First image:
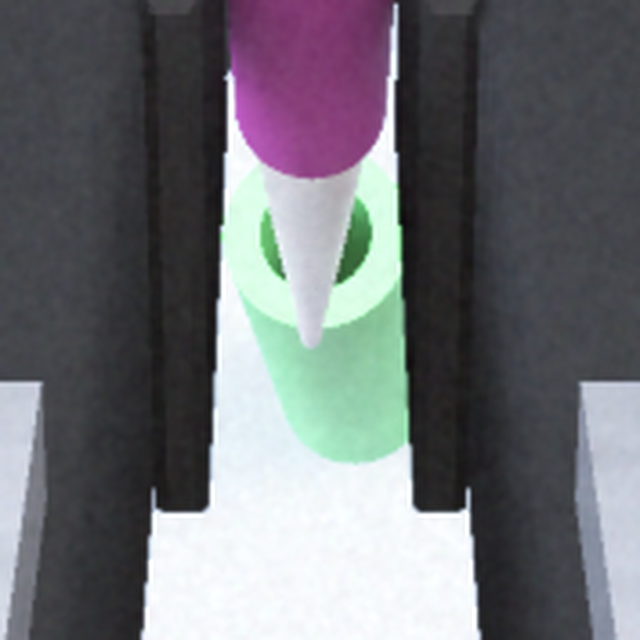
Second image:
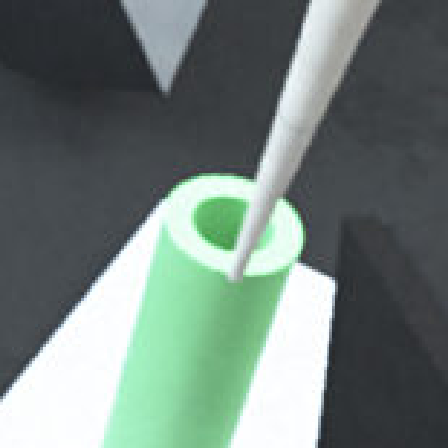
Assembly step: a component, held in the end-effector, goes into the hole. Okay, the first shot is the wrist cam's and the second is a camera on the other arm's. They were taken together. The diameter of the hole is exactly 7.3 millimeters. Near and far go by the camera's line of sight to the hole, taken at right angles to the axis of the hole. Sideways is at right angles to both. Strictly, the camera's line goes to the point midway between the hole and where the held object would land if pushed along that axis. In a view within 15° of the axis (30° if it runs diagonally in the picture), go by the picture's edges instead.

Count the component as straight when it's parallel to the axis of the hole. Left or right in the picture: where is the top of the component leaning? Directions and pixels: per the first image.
Right
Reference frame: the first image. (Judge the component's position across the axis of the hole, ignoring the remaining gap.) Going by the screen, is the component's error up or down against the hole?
The error is down on the screen.
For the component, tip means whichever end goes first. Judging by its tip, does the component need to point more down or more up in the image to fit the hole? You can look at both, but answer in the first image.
up
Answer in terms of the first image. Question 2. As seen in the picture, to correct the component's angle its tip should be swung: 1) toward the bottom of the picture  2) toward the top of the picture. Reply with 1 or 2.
2
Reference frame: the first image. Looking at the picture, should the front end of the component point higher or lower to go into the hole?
higher
